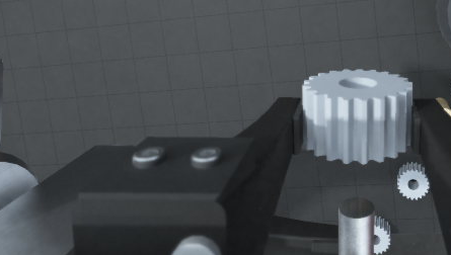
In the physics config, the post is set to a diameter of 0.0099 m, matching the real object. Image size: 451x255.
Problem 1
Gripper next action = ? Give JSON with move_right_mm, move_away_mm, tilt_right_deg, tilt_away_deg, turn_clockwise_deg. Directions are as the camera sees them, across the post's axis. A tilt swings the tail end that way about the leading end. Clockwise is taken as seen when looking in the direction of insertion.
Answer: {"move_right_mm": 0.0, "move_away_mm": 0.0, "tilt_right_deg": 0, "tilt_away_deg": 0, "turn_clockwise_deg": 0}
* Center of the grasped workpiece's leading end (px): x=357, y=138
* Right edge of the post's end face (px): x=374, y=207
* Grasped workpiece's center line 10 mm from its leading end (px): x=357, y=102
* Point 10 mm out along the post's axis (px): x=356, y=173
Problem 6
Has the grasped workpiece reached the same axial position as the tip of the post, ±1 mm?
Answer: No
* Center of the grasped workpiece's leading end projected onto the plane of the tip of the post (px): x=356, y=207
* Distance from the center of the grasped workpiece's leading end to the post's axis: 0.0 mm
